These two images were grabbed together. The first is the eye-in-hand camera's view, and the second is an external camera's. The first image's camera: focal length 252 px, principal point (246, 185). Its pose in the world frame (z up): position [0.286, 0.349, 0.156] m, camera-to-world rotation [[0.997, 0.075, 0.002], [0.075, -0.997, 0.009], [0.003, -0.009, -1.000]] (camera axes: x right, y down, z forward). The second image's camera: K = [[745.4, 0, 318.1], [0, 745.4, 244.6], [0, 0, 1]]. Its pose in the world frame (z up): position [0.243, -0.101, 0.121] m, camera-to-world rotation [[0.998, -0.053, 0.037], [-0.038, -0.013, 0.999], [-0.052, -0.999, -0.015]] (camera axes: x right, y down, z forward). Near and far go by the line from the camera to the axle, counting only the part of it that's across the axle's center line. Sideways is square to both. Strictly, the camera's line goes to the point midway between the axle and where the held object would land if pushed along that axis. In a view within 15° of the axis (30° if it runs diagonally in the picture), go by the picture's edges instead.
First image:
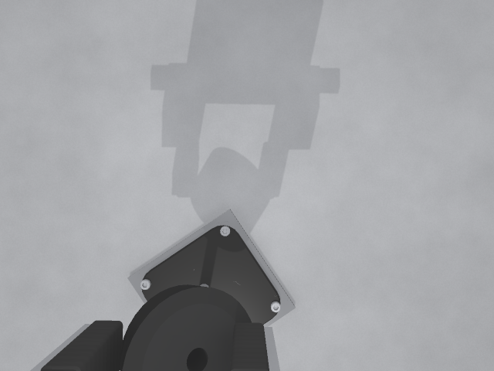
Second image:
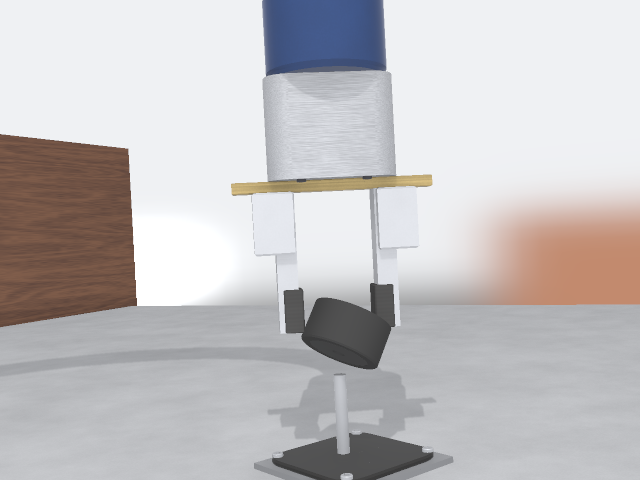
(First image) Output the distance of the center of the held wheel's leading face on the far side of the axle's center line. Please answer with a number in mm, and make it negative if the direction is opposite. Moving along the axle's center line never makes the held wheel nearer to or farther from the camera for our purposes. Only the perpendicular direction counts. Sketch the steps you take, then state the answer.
The first image: leading end at (181, 344), axle at (188, 327)
The second image: leading end at (338, 353), axle at (339, 374)
Let g be the gap along the axis, d the offset away from the first image's camera, and s the offset to the right in the first image
s ≈ 0.0 mm
In the first image it looks 5.8 mm out along the axis: 0.51 g + 0.86 d = 5.8
In the second image it looks 10.9 mm out along the axis: 0.98 g - 0.18 d - 0.05 s = 10.9
Solving: g = 11.1 mm, d = 0.1 mm
So: 0.1
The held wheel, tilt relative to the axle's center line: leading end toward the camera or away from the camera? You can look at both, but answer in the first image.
away
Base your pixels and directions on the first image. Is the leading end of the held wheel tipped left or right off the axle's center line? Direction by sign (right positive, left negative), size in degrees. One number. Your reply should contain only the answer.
-18
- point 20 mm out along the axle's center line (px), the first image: (174, 359)
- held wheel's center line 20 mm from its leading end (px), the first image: (195, 358)
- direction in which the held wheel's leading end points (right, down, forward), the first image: [-0.45, 0.30, 0.84]
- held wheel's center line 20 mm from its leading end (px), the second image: (352, 318)
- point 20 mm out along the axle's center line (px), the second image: (337, 336)
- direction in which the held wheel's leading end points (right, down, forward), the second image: [-0.37, 0.87, -0.32]
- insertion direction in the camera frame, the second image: [0.05, 1.00, 0.01]
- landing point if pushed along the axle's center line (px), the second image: (339, 374)
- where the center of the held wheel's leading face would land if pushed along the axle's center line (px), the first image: (188, 328)
